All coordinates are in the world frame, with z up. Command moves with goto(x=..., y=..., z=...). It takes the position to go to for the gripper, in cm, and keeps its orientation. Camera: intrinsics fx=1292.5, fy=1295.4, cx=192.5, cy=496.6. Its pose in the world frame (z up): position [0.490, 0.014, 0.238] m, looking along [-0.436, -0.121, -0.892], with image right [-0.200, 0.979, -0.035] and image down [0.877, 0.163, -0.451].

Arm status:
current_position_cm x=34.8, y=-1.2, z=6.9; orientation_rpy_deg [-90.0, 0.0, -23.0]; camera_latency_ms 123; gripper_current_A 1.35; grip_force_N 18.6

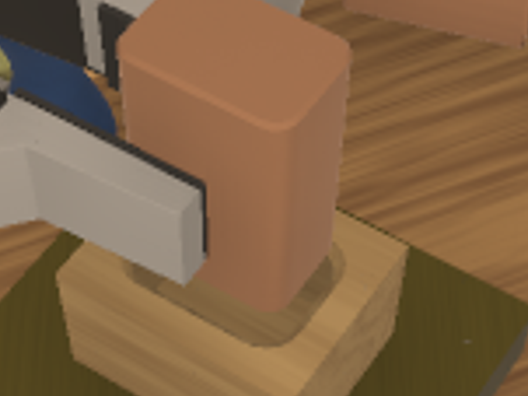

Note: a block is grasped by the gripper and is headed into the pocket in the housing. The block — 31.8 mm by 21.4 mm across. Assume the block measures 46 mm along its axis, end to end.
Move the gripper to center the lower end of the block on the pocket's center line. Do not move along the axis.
goto(x=34.9, y=-1.2, z=6.9)
